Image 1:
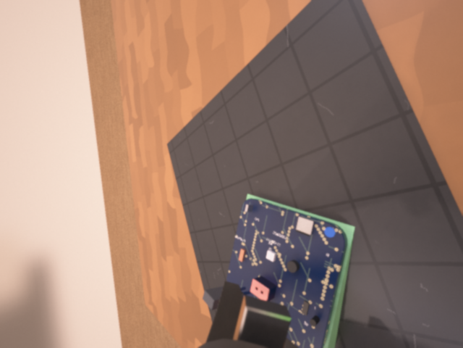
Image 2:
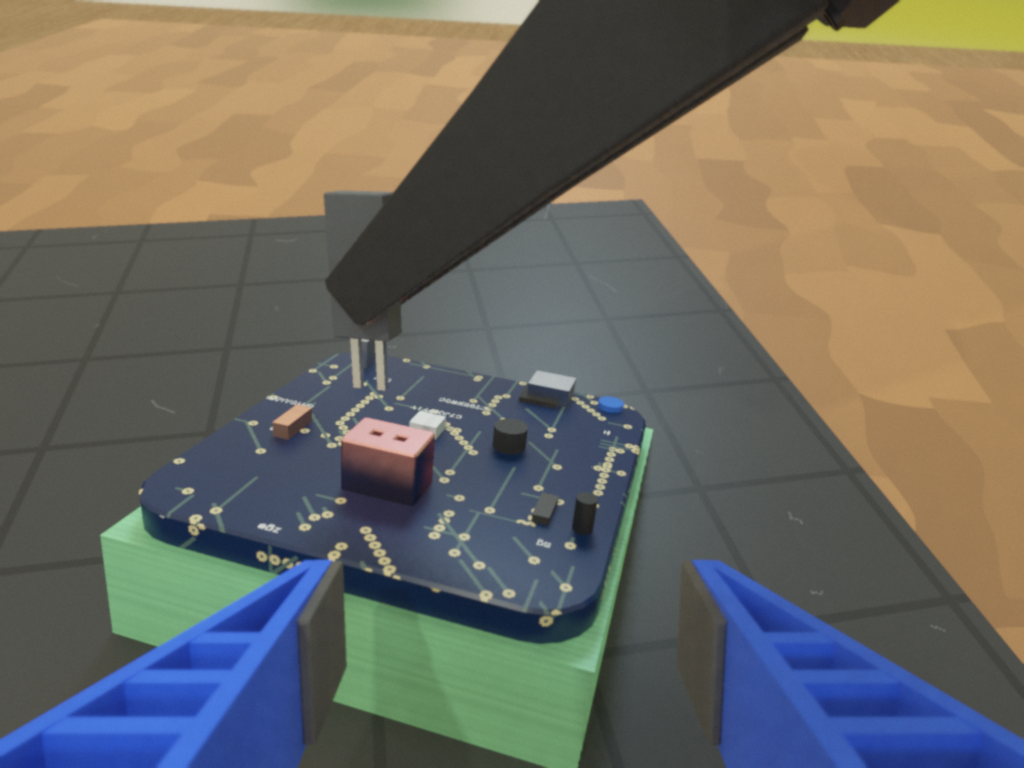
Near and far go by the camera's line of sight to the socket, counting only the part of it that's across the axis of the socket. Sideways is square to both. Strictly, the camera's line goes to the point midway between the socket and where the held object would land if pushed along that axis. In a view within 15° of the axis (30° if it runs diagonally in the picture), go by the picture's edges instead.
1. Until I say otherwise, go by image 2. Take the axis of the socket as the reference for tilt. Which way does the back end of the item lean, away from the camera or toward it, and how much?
Away from the camera, 6 degrees.
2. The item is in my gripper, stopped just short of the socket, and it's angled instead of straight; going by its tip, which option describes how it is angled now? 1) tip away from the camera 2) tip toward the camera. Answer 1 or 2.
2
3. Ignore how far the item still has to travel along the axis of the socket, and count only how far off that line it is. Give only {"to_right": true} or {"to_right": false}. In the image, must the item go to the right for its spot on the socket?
{"to_right": true}
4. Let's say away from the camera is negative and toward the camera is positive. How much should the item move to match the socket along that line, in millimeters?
+2.4 mm
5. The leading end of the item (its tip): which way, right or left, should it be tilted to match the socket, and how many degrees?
Left, 4°
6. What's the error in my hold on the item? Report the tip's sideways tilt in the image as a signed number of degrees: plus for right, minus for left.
4°
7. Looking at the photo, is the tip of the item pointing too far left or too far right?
It's pointing too far right.
